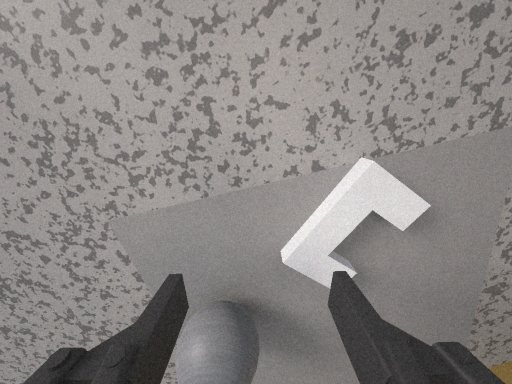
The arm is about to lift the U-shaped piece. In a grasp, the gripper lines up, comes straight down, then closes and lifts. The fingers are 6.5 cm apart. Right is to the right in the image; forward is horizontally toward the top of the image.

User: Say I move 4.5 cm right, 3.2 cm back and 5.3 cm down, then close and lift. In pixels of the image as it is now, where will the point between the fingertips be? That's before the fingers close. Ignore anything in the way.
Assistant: (313, 262)

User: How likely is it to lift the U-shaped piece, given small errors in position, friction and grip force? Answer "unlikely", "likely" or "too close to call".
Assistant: too close to call

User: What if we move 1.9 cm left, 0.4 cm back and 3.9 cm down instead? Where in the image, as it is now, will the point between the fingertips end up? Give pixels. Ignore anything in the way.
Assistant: (228, 244)

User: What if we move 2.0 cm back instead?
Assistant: (257, 320)
